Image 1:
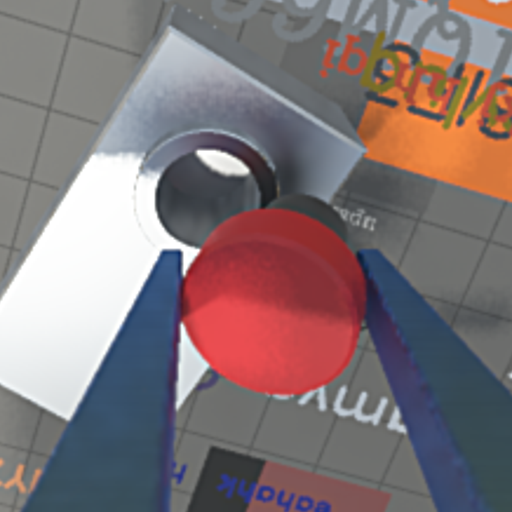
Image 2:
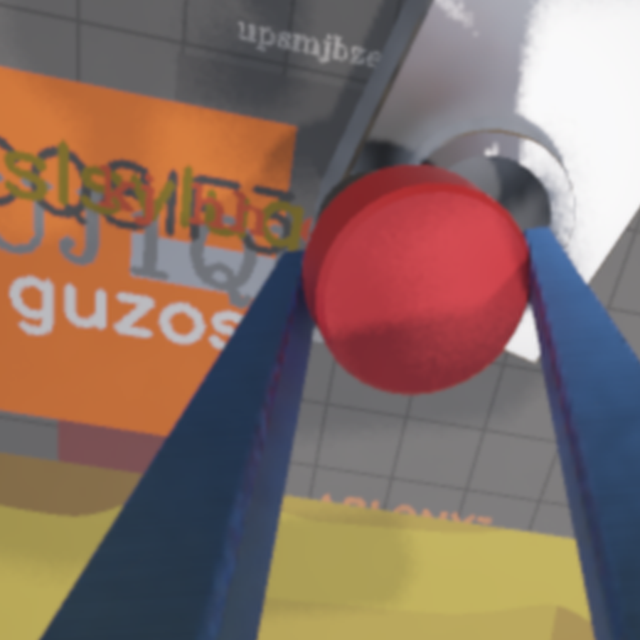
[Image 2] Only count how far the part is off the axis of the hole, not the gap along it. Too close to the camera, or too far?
Too close.
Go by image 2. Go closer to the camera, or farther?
Farther.
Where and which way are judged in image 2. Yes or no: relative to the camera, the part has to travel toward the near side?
No
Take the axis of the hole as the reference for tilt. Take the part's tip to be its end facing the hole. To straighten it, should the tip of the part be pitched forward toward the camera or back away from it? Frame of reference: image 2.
The tip should be pitched forward toward the camera.
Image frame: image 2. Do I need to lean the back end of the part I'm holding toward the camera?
No.
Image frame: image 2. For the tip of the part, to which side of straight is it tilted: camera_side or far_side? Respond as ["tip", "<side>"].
["tip", "far_side"]
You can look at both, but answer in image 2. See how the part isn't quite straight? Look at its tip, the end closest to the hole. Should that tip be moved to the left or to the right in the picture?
Right
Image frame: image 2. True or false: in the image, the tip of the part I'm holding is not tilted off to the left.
False
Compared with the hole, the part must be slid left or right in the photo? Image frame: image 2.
Right
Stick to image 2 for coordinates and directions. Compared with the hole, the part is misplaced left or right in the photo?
Left
